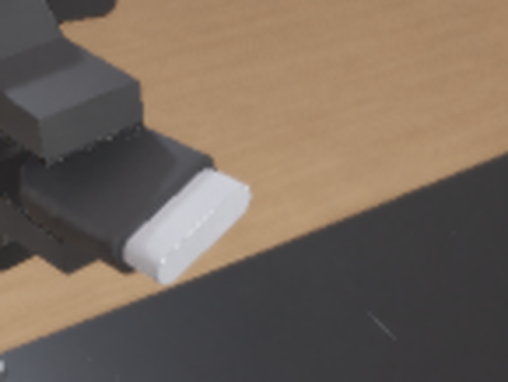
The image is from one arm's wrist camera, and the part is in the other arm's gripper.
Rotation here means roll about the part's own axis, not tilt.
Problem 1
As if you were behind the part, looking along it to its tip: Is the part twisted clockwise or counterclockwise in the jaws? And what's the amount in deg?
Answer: Clockwise, 16°

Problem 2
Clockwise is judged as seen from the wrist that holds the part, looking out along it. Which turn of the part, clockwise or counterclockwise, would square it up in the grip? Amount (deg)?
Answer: Counterclockwise, 16°

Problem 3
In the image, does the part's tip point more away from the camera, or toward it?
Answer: Toward

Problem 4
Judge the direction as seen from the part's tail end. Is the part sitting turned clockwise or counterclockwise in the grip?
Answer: Clockwise
